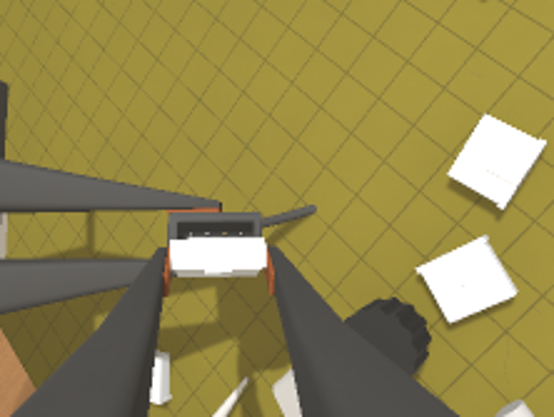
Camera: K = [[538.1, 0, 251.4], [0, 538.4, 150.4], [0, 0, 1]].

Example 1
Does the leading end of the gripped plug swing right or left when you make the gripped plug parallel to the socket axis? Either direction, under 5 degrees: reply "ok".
ok

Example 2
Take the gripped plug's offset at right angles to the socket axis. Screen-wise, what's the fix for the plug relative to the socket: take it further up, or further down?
Take it further up on the screen.

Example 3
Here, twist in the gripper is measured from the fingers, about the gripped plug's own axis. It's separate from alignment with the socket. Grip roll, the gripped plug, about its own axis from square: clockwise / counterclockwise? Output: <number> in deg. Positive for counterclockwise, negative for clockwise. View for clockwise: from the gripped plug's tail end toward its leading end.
-0.1

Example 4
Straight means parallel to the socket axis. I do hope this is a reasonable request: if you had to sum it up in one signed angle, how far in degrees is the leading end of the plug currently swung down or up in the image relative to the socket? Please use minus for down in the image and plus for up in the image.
-11.1°

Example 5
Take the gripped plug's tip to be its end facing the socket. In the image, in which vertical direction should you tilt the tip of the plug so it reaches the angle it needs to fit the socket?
Up
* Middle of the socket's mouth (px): (216,234)
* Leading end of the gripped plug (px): (217,264)
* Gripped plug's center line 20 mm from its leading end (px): (218,255)
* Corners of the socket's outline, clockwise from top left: (176,221), (255,220), (255,246), (176,247)
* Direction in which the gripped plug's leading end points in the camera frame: [-0.07, 0.34, 0.94]
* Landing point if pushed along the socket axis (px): (217,263)
